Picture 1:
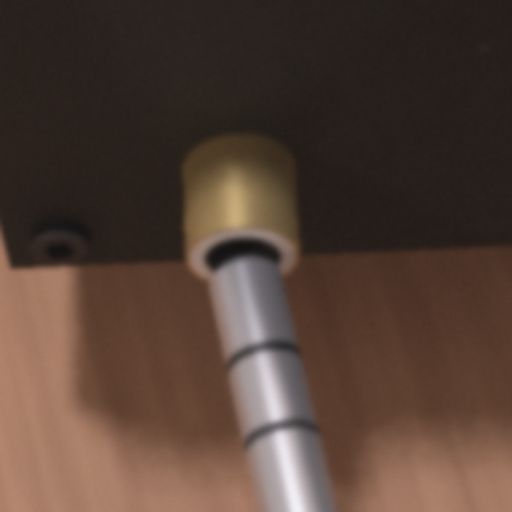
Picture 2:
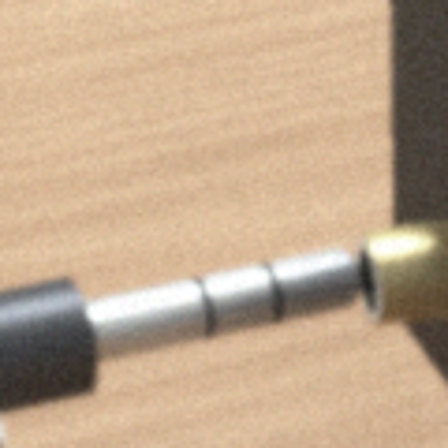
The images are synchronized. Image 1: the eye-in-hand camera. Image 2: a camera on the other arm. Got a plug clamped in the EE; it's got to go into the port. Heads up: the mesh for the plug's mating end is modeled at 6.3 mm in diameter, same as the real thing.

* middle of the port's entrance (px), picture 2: (368,279)
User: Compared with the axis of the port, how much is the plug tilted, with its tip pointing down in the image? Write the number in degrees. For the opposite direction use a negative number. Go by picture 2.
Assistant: -4
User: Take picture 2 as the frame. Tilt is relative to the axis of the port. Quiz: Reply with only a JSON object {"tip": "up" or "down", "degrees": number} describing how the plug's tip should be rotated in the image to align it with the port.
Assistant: {"tip": "down", "degrees": 4}
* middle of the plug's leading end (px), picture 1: (242,270)
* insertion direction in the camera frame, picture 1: [-0.03, -0.91, 0.41]
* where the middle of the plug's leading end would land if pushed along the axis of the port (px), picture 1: (242,253)
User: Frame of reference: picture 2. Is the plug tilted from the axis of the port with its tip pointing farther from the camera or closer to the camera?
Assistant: farther
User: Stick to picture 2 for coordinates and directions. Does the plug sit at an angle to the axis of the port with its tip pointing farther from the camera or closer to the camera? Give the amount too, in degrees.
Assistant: 8° farther
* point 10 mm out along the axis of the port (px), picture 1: (246,358)
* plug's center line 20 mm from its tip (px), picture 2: (171,315)
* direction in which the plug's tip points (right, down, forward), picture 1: [-0.19, -0.89, 0.40]
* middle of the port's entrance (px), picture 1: (242,257)
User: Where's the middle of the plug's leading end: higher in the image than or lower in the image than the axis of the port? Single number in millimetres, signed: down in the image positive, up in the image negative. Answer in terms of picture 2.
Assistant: -0.6
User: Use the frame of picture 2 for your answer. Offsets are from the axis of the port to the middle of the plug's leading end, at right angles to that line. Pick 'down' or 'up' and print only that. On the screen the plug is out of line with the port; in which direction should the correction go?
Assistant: down
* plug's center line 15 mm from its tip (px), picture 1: (277,421)
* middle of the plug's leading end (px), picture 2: (351,276)
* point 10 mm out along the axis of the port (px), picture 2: (274,293)
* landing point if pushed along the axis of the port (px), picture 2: (368,273)
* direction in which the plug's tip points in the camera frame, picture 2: [0.93, -0.22, 0.29]
